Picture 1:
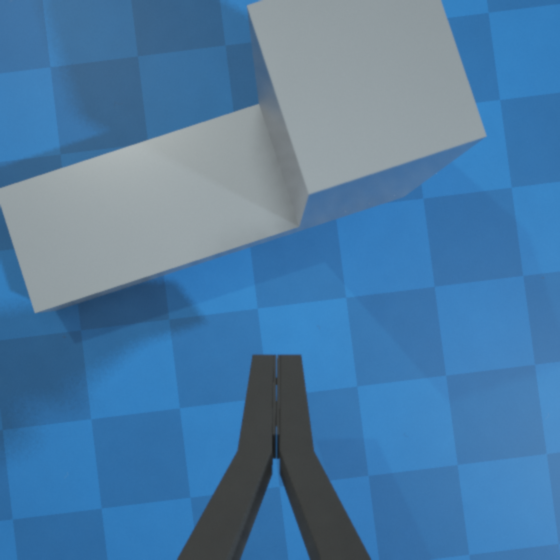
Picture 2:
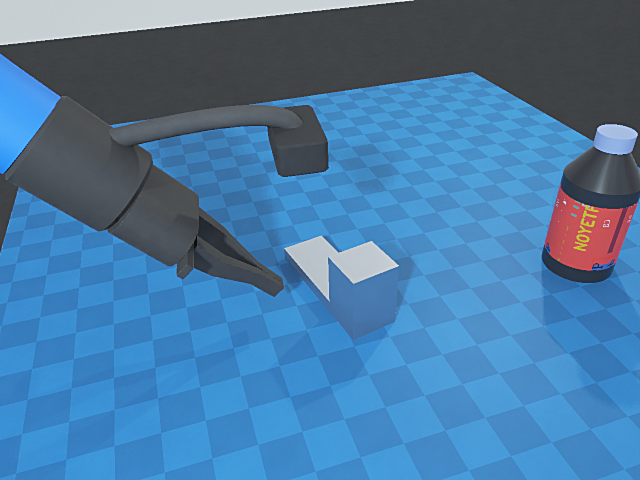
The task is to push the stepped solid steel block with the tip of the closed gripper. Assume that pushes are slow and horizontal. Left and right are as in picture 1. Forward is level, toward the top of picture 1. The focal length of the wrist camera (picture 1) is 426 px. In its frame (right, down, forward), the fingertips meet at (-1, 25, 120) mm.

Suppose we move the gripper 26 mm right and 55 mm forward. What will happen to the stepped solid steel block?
It slides, and turns counterclockwise by about 10° (seen from above).

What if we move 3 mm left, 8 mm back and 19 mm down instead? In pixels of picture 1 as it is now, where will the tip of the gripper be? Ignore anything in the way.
(267, 380)

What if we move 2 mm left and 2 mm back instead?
(271, 373)

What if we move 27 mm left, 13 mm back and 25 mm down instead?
(198, 392)
